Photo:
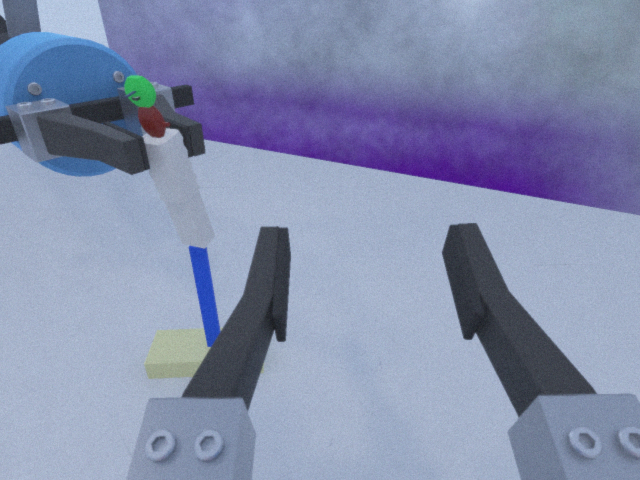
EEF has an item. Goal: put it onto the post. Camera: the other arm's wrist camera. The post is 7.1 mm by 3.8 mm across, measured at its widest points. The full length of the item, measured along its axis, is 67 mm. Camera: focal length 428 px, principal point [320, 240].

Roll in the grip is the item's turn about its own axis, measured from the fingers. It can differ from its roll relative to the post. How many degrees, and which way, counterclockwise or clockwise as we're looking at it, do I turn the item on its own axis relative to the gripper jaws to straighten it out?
21.4 degrees clockwise

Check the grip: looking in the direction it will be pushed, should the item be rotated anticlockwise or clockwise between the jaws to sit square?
It should be rotated clockwise between the jaws.

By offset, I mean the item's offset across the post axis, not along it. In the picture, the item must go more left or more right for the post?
More left

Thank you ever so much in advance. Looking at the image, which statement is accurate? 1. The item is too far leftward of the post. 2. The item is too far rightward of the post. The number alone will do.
2

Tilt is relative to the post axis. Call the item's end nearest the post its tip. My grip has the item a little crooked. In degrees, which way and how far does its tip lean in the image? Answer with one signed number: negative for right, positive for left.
-9.1°

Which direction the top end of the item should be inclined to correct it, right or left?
It should be inclined to the right.

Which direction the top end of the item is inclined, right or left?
It is inclined to the left.

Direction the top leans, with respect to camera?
Toward the camera.

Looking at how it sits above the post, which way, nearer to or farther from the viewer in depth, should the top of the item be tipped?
Away from the viewer

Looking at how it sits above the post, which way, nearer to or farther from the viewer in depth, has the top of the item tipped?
Toward the viewer

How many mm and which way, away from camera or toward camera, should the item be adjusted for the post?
12 mm away from the camera.

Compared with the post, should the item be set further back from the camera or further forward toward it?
Further back

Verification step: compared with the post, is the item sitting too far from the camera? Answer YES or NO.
NO

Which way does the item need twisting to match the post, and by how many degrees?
Counterclockwise, 25.9°

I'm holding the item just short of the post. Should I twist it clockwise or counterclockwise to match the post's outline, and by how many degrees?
Counterclockwise, 25.9 degrees.

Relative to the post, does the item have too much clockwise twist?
Yes.
